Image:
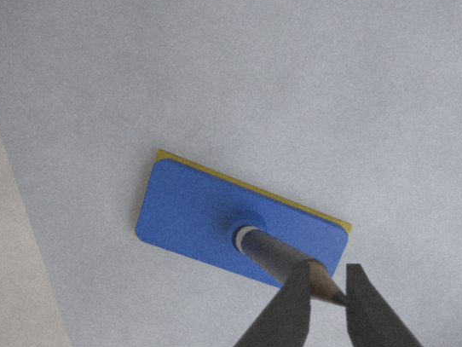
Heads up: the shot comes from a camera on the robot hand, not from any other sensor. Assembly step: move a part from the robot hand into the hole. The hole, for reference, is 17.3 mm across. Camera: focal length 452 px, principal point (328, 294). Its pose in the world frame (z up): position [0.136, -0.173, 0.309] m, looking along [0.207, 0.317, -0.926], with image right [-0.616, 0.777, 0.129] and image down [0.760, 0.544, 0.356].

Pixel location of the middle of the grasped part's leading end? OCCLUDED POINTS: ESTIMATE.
(249, 240)
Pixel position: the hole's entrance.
(246, 239)
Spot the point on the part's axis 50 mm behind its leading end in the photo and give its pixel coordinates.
(275, 257)
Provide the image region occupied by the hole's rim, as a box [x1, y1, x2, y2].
[231, 224, 261, 253]
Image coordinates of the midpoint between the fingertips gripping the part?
(328, 287)
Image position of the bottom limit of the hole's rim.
(247, 253)
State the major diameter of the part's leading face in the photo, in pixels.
25 px
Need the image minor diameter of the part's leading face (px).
25 px
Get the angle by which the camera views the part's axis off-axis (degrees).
17°
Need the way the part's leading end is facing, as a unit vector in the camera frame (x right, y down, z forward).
[-0.40, -0.26, 0.88]
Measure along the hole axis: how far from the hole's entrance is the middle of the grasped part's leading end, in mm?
Unclear from nearly end-on: about 0 to 14 mm. A look from the side would settle it.
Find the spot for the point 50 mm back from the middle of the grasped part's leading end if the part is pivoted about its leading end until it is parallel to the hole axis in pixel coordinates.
(246, 266)
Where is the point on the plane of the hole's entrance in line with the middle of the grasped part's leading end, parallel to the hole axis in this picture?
(250, 239)
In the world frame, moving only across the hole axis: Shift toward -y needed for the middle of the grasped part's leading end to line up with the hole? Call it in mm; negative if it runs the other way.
1.5
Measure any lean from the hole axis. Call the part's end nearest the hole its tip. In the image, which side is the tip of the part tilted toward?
Left
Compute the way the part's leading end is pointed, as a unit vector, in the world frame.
[0.23, -0.17, -0.96]
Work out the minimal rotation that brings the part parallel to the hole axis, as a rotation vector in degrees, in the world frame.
[10, 13, 0]
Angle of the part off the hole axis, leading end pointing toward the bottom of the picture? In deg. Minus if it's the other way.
4
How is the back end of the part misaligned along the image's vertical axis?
Tilted up
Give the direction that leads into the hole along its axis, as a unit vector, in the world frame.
[0.00, 0.00, -1.00]
